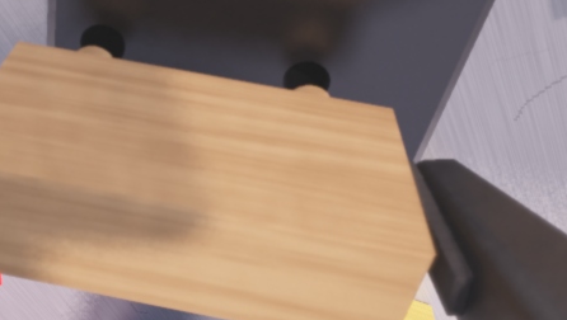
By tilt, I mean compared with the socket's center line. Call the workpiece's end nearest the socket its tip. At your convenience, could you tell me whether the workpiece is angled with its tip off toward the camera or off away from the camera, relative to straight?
Away
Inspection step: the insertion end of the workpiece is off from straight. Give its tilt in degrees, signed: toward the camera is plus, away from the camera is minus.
-5°
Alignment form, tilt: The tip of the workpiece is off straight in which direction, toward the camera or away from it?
The tip is off straight by 5° away from the camera.
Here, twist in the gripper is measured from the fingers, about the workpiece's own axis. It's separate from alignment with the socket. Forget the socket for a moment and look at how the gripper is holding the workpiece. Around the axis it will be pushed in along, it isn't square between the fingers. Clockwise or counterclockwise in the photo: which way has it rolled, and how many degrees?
clockwise, 11 degrees
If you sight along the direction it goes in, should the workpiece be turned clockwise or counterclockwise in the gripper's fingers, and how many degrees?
Counterclockwise, 11 degrees
